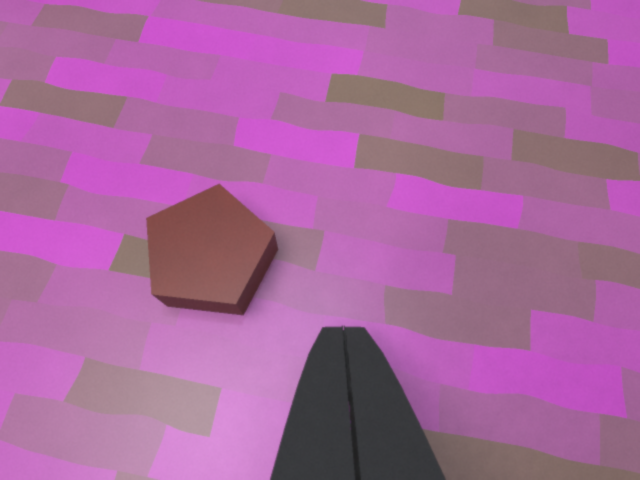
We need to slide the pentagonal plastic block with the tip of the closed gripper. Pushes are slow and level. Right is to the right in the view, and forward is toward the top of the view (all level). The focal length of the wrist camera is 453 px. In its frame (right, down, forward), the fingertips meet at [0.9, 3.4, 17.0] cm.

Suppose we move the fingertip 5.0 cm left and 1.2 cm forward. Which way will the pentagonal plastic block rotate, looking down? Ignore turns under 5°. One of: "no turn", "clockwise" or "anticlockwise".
clockwise

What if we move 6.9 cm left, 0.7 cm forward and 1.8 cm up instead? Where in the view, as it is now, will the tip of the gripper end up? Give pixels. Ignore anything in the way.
[145, 299]

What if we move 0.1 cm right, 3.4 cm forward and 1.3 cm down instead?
[341, 256]
